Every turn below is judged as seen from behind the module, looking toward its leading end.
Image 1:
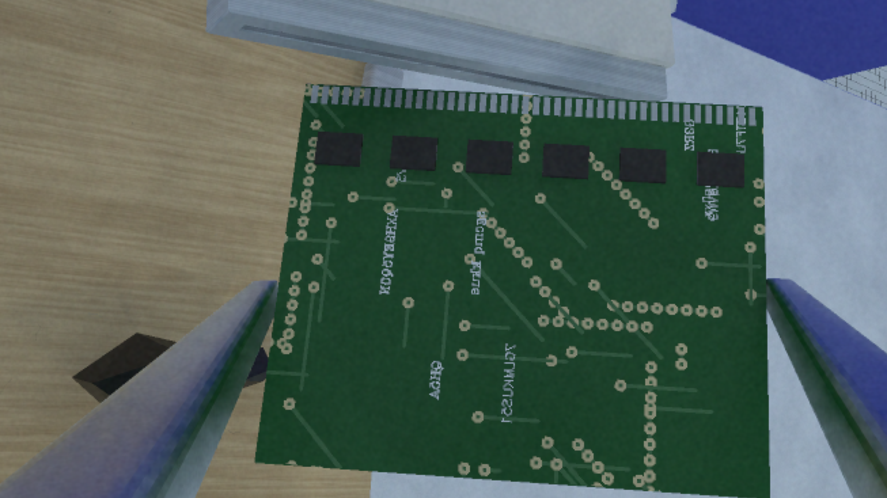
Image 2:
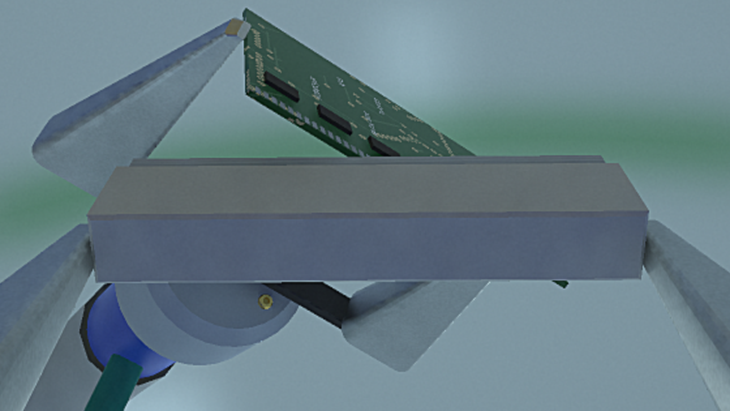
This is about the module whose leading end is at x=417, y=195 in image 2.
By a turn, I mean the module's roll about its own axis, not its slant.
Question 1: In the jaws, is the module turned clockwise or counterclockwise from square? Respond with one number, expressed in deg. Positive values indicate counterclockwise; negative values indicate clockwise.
0
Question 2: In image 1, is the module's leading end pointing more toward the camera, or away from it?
Away
